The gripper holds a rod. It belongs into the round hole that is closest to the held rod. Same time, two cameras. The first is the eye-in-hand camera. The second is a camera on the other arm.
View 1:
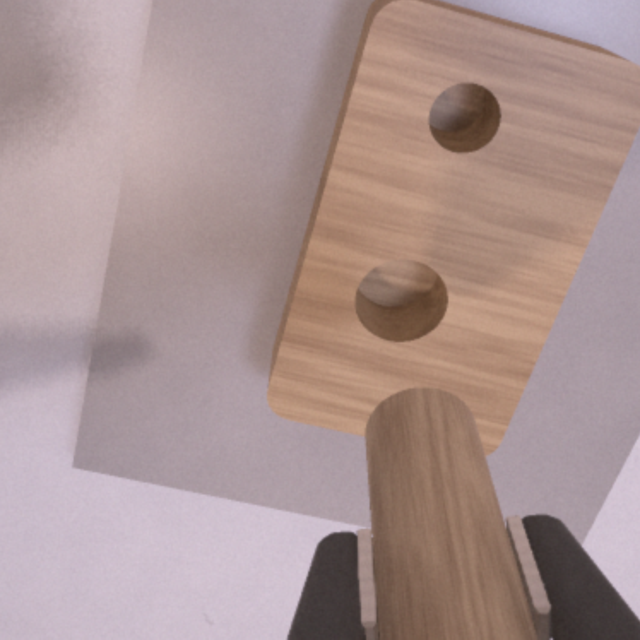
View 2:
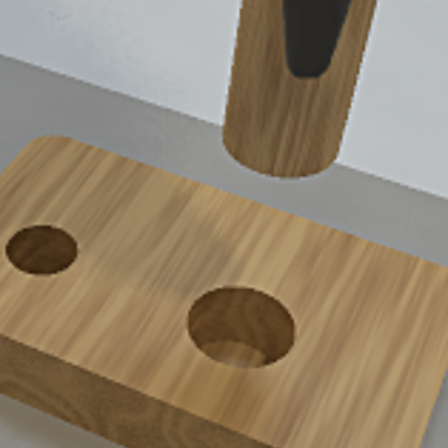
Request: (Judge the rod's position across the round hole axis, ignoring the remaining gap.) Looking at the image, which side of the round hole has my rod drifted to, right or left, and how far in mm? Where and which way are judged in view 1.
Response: Left, 0.8 mm
